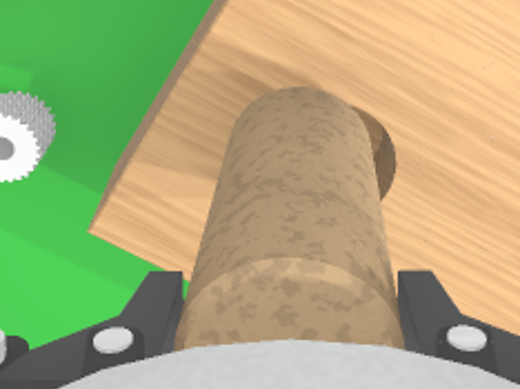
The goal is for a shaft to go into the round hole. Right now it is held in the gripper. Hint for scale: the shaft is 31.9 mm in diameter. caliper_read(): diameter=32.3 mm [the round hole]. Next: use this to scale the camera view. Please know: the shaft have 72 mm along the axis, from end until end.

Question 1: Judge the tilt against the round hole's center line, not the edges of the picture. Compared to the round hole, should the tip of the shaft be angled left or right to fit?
Left.
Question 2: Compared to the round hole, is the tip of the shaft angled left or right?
Right.
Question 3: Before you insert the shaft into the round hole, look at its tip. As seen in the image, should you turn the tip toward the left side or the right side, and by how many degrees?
The left side, 3 degrees
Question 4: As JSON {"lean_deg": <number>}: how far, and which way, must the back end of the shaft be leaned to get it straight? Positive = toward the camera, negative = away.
{"lean_deg": -2}
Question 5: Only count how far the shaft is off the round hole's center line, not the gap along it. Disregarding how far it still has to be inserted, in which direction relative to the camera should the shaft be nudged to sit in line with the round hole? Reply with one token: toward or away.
away
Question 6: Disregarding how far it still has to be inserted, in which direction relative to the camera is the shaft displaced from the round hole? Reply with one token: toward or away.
toward
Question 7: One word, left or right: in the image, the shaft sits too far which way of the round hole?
left
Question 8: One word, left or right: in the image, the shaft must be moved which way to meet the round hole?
right
